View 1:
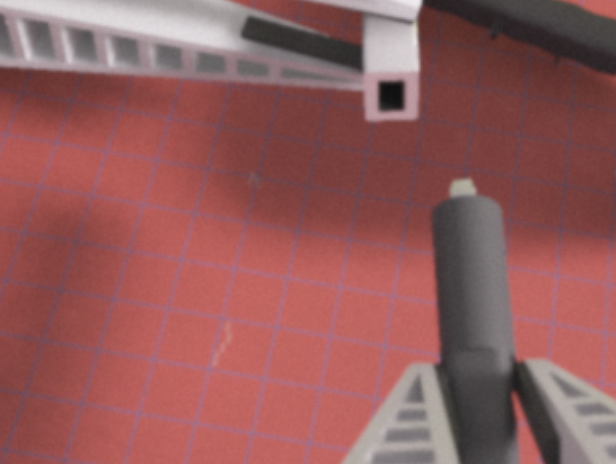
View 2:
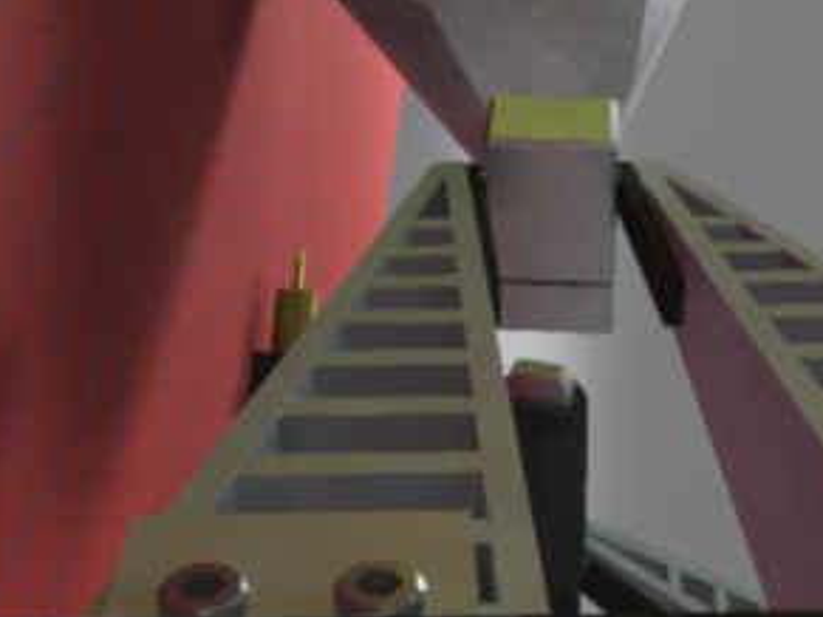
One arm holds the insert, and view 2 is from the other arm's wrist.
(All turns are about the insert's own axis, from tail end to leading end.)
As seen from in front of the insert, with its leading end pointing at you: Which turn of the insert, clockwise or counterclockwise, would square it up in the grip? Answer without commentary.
counterclockwise
